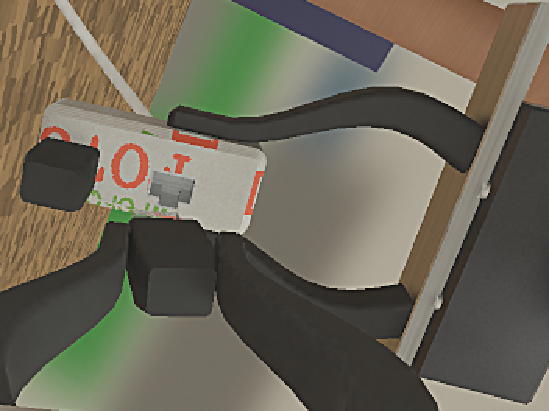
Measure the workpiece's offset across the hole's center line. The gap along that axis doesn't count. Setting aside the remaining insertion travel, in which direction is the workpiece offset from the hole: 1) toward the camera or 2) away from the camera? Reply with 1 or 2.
2
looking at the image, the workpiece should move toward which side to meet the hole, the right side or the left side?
the right side
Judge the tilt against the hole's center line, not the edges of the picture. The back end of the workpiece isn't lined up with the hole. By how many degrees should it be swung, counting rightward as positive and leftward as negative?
-12°
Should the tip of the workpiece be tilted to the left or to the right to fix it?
The tip should be tilted to the right.
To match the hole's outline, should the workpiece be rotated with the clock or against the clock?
with
